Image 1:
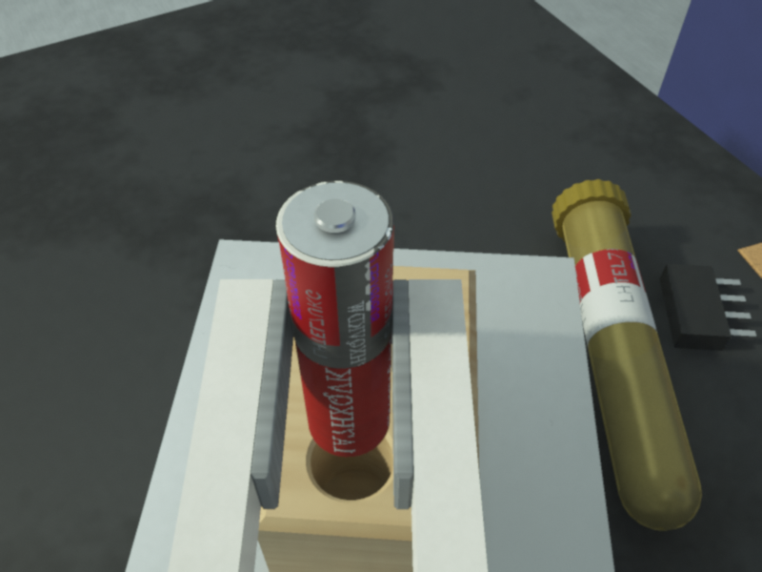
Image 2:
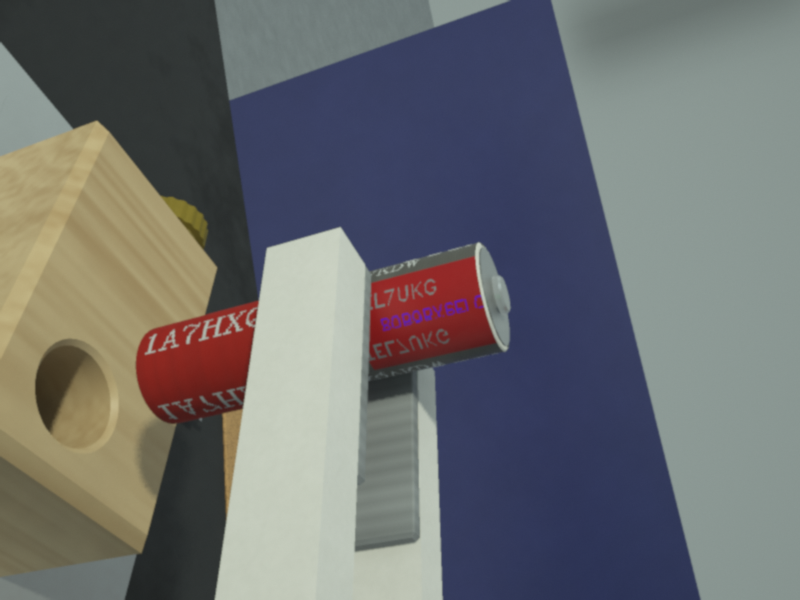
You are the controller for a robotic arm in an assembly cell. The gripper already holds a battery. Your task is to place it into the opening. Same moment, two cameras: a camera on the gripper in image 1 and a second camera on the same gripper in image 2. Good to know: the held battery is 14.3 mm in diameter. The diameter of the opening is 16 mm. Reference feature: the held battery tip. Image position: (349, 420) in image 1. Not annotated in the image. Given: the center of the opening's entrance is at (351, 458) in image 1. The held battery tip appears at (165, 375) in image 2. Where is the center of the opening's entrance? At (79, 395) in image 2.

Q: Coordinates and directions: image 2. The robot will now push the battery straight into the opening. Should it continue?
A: Yes. It's lined up and straight, so slide it straight in.
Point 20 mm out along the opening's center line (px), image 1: (348, 405)
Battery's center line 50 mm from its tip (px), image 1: (335, 219)
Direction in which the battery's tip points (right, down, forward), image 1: [0.00, 0.63, 0.78]
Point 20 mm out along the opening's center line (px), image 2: (191, 367)
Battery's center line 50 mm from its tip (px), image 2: (495, 296)
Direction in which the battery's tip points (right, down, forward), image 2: [-0.93, 0.23, 0.29]
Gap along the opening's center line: 15.6 mm
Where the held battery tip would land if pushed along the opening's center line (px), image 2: (79, 396)
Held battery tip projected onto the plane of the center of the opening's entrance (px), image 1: (351, 459)
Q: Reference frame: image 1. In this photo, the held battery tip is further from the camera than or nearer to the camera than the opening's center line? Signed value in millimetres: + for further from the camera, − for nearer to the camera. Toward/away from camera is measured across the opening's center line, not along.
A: -0.3
